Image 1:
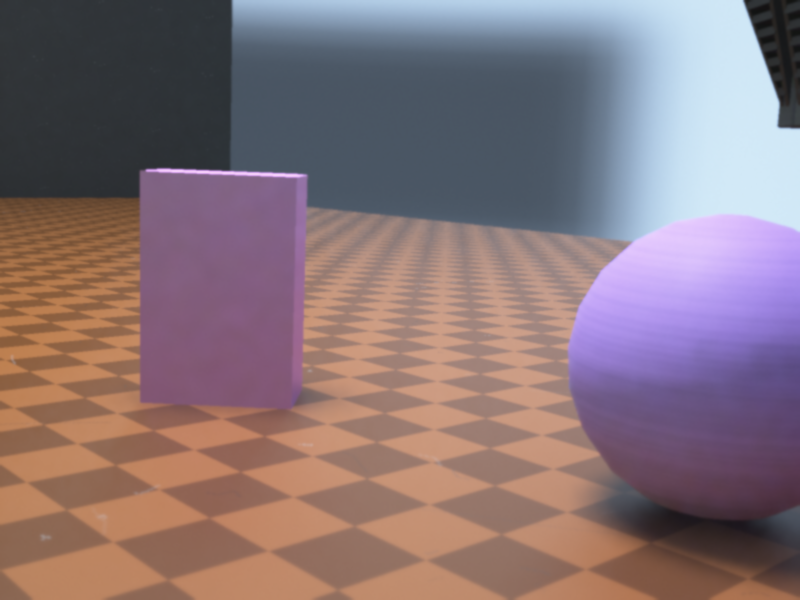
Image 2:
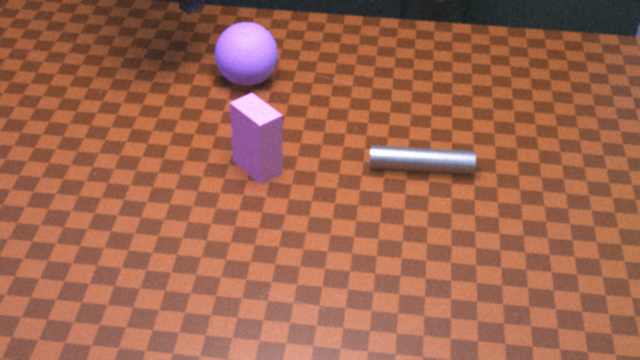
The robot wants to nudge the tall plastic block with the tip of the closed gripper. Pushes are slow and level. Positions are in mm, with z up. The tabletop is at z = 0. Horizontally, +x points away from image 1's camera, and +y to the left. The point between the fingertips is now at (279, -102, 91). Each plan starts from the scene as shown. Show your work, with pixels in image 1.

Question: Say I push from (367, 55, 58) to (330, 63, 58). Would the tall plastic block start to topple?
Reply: Center of mass: (225, 286)
Path: (275, 211) to (234, 216)
The push is 58 mm up, and the edge of the base is 14 mm past the center of mass.
Tipping takes table friction over about 0.2, and most tables have more.
Answer: Yes

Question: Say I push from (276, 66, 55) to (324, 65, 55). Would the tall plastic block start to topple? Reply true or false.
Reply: Center of mass: (225, 286)
Path: (190, 240) to (226, 227)
The push is 55 mm up, and the edge of the base is 13 mm past the center of mass.
Tipping takes table friction over about 0.2, and most tables have more.
Answer: true
